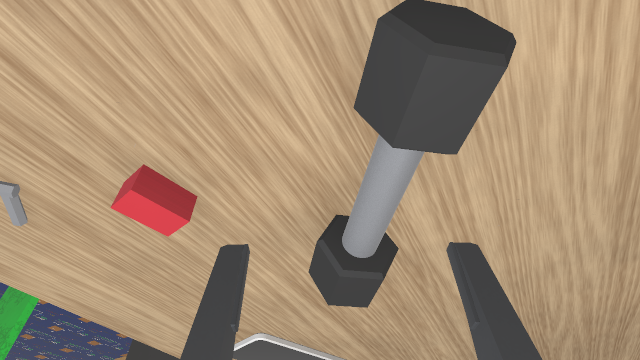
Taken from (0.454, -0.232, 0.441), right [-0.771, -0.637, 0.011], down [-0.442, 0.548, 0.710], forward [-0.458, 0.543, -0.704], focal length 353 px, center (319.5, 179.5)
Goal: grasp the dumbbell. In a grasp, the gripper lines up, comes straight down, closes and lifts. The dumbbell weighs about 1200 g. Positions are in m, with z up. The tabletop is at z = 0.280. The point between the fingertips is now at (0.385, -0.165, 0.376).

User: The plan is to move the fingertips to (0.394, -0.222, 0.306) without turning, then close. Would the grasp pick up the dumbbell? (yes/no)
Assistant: no

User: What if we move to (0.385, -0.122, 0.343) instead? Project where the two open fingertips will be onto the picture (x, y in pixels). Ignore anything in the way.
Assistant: (208, 227) and (349, 226)

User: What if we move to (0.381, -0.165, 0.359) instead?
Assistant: (265, 210) and (441, 209)
